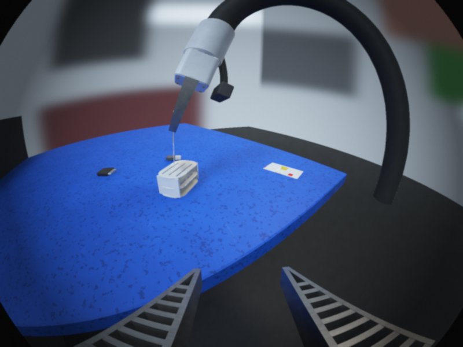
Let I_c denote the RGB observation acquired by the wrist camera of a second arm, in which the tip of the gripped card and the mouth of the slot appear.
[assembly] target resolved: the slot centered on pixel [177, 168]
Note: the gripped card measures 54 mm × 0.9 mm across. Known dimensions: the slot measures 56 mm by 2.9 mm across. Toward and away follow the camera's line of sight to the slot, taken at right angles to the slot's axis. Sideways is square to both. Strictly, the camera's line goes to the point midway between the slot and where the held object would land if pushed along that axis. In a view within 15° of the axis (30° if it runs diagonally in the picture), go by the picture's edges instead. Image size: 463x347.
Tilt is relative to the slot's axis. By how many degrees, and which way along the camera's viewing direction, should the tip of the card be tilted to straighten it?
7° away from the camera
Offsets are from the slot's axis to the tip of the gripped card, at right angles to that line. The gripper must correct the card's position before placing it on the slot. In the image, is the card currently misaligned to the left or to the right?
To the left
